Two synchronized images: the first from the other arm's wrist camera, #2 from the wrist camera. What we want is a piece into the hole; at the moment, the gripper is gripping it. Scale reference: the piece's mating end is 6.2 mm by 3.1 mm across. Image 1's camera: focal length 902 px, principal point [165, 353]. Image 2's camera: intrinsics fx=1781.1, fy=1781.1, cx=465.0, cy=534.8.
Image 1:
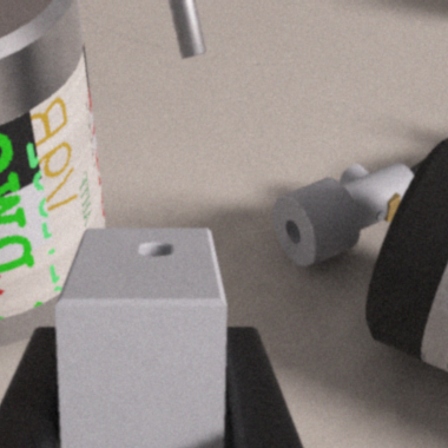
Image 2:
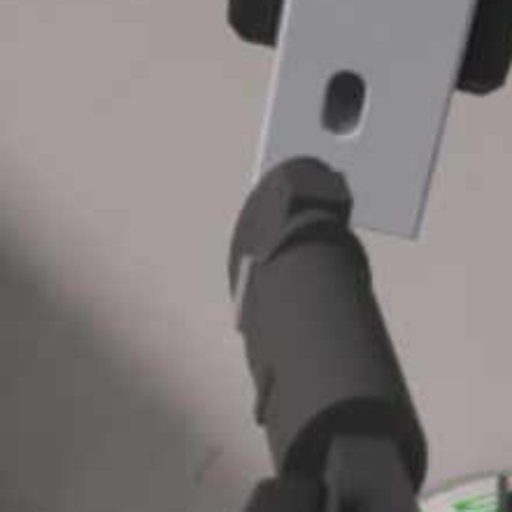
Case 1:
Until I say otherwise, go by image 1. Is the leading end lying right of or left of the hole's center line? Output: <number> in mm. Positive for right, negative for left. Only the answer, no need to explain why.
5
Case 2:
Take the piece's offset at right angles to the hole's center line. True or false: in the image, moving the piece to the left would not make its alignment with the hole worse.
True
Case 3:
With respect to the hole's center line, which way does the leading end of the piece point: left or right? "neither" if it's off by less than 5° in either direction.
Right
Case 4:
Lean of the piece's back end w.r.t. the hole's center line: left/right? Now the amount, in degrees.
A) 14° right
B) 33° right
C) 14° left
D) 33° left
C
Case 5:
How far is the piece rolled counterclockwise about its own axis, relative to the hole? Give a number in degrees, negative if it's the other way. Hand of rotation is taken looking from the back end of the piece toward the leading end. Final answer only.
0
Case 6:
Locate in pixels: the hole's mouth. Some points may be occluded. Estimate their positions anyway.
[156, 249]
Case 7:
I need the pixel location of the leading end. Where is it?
[193, 55]
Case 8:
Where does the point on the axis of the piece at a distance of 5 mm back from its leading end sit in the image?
[184, 11]
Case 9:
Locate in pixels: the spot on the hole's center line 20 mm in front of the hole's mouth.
[155, 86]
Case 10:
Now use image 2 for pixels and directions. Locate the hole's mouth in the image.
[344, 104]
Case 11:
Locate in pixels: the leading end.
[275, 204]
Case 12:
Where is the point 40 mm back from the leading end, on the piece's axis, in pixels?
[352, 466]
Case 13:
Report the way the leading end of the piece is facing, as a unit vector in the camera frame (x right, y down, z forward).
[-0.22, -0.61, 0.76]
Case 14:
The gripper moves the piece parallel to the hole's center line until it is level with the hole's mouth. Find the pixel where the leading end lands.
[298, 98]
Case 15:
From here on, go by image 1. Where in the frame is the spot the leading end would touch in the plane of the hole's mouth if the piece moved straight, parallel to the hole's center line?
[191, 248]
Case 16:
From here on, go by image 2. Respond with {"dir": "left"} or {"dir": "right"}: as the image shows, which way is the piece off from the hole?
{"dir": "left"}
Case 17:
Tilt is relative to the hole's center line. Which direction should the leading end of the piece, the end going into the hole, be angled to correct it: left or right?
right
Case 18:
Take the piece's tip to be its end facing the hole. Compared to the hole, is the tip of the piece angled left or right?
Left.
